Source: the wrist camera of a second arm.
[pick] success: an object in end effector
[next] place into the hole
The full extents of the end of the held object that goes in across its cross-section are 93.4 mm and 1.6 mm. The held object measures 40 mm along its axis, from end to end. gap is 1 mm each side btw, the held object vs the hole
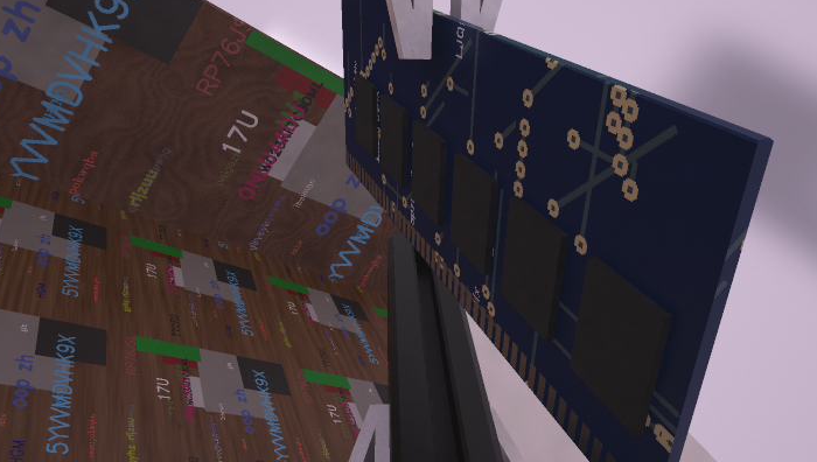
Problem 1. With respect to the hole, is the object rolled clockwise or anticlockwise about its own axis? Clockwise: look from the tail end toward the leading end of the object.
anticlockwise

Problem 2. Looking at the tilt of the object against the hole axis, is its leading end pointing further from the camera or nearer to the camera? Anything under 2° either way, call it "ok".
further

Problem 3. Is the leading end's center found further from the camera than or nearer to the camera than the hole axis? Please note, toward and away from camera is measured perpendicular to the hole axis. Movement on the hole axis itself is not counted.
nearer

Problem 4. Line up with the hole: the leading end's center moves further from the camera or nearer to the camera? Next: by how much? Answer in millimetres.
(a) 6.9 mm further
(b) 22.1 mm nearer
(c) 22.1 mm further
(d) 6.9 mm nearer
a

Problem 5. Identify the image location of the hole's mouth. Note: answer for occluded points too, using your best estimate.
(436, 349)

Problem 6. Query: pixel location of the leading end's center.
(440, 274)

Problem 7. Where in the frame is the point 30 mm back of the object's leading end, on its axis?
(449, 91)

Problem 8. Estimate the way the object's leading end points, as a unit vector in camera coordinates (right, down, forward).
[-0.04, 0.91, 0.42]

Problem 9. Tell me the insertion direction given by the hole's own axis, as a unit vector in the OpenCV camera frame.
[-0.04, 0.95, 0.30]

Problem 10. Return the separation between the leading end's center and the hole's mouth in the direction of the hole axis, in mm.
18.1 mm

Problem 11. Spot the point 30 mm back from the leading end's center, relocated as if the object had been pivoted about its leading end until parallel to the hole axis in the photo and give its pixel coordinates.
(449, 85)

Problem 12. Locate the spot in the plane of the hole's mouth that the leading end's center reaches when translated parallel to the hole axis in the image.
(436, 372)
